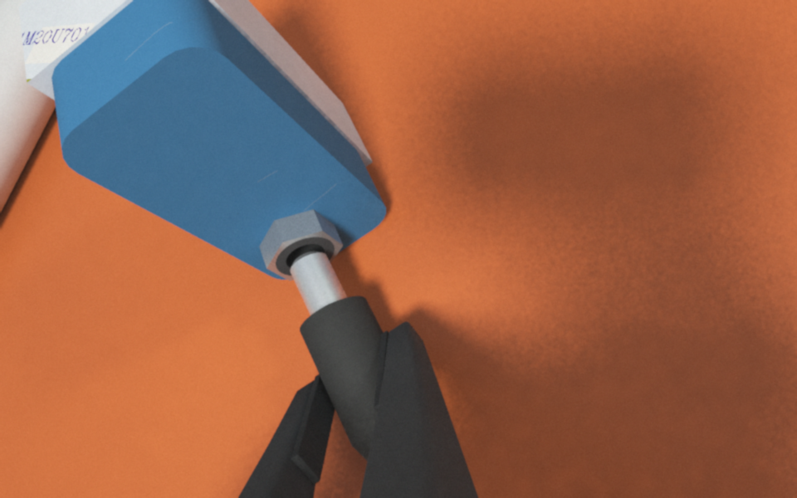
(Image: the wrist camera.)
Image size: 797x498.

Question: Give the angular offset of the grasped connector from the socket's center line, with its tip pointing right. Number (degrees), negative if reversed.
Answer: -4

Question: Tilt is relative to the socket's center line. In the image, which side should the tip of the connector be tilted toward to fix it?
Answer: Right

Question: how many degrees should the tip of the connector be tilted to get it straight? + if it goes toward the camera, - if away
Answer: -9°

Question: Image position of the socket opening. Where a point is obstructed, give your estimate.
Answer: (305, 256)

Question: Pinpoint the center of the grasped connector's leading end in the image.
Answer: (306, 259)

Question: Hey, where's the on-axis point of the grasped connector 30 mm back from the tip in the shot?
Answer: (367, 386)

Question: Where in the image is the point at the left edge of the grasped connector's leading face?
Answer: (293, 264)

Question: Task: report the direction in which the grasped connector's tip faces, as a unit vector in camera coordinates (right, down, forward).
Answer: [-0.45, -0.81, 0.37]

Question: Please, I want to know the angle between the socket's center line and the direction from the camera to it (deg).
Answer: 56 degrees

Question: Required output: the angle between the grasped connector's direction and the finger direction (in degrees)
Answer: 54 degrees

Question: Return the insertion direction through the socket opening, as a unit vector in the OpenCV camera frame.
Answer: [-0.38, -0.77, 0.52]

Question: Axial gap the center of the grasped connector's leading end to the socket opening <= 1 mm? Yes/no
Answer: Yes

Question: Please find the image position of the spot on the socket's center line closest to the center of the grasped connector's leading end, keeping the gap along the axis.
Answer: (306, 259)

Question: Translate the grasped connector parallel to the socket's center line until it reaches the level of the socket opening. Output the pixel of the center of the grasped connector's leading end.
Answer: (305, 256)
